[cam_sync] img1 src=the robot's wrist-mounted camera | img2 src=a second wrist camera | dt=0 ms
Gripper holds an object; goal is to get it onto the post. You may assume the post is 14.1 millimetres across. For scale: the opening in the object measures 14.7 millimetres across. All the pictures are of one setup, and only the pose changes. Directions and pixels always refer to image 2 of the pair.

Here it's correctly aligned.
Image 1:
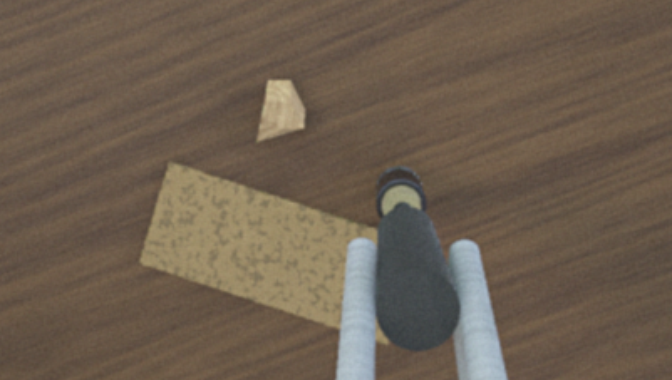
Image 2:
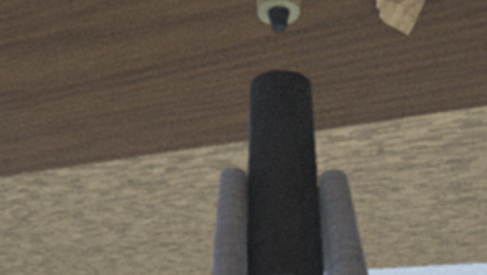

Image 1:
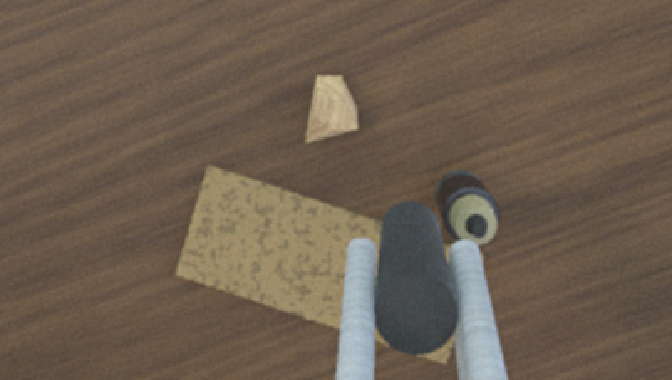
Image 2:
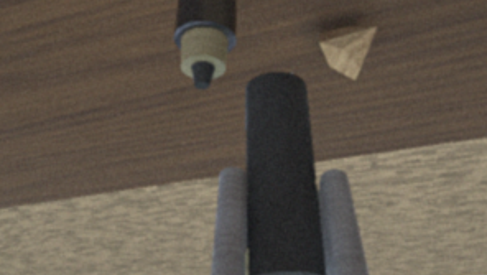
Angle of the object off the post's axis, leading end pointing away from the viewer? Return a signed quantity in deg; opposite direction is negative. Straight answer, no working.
2

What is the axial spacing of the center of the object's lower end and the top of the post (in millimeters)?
0.4

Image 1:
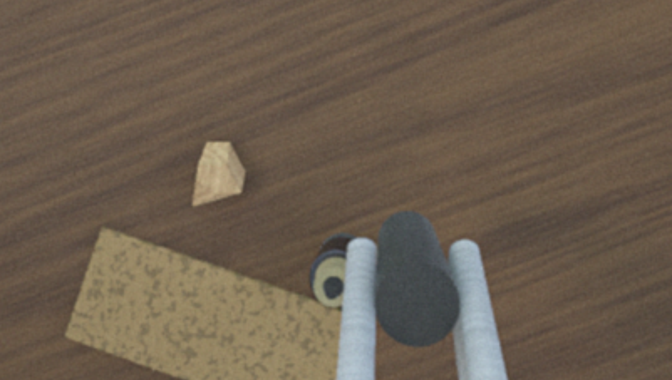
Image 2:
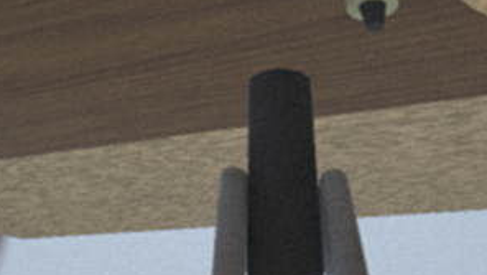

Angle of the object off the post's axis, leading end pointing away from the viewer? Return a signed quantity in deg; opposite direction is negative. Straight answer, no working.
2

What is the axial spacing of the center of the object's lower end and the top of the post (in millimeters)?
6.7

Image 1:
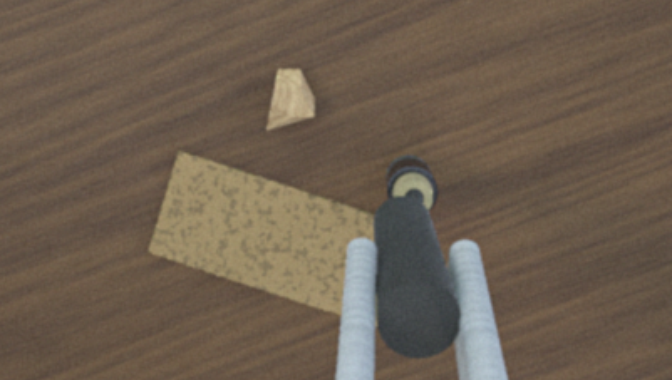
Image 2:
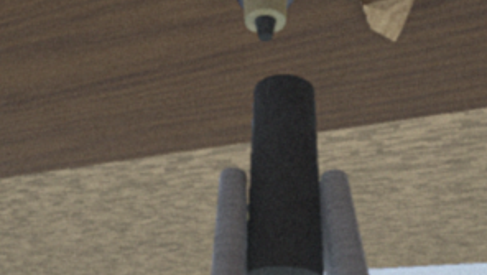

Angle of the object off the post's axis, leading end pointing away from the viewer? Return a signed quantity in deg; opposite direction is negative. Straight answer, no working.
7

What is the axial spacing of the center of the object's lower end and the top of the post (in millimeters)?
19.6
